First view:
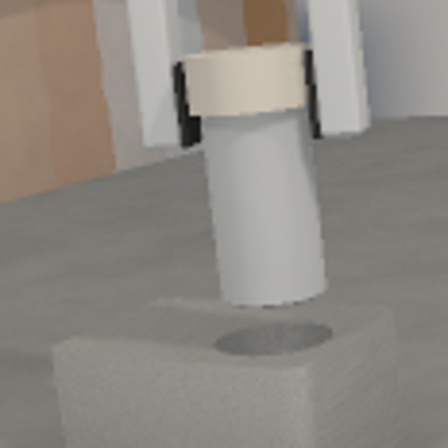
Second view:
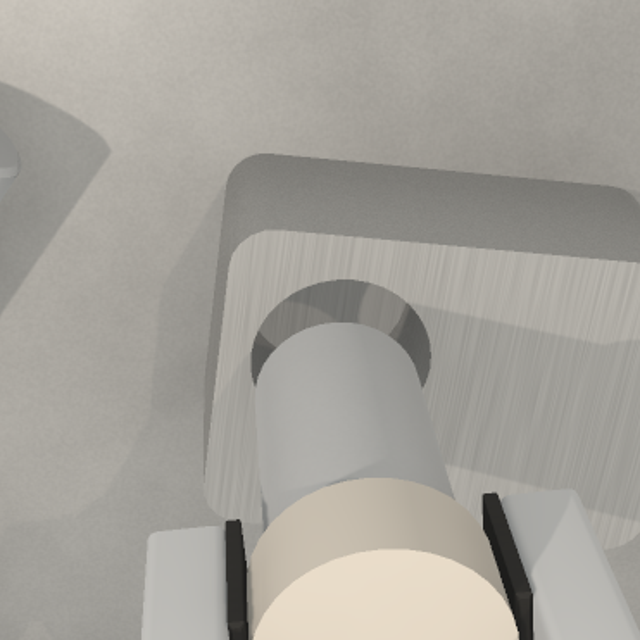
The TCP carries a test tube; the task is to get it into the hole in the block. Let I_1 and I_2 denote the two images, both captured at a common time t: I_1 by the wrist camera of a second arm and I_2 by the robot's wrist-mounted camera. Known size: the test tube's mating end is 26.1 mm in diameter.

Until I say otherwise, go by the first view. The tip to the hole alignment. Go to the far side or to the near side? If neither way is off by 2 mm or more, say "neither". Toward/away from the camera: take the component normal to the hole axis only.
neither
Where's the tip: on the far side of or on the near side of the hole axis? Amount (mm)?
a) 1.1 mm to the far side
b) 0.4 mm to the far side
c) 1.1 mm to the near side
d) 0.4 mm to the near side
c
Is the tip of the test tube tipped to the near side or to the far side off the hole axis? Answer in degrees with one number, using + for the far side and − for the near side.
0
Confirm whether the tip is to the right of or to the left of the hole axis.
Right
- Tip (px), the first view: (274, 296)
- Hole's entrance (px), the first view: (273, 338)
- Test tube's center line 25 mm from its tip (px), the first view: (263, 197)
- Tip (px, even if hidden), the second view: (336, 392)
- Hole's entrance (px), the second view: (340, 361)
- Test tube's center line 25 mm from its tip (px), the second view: (352, 481)
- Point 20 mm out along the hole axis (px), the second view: (353, 424)
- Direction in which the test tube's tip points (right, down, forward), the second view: [-0.03, -0.41, 0.91]
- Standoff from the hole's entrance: 11.1 mm
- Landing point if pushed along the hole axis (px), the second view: (330, 359)
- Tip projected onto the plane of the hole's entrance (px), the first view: (279, 339)
